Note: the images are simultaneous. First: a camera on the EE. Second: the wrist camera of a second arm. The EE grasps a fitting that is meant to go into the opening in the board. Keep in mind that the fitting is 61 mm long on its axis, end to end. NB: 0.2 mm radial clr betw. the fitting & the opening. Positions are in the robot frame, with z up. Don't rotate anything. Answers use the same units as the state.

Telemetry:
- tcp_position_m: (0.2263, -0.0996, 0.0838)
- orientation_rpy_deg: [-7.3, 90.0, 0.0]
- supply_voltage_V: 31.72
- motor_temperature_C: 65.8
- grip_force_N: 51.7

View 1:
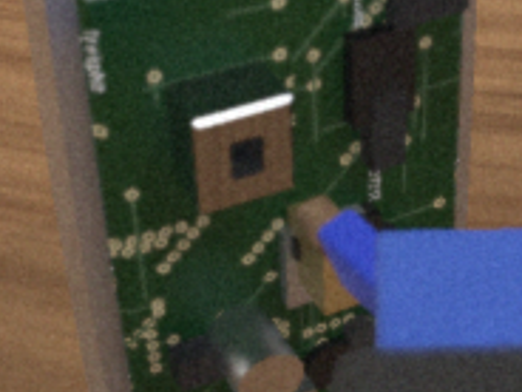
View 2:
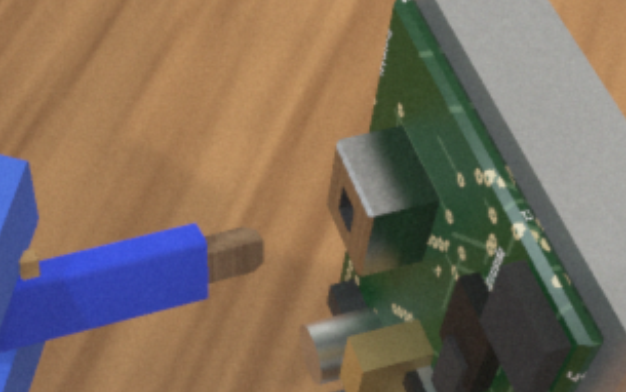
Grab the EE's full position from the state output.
(0.2263, -0.0996, 0.0838)
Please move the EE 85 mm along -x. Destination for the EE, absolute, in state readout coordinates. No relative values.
(0.1413, -0.0996, 0.0838)
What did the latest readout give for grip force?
51.7 N
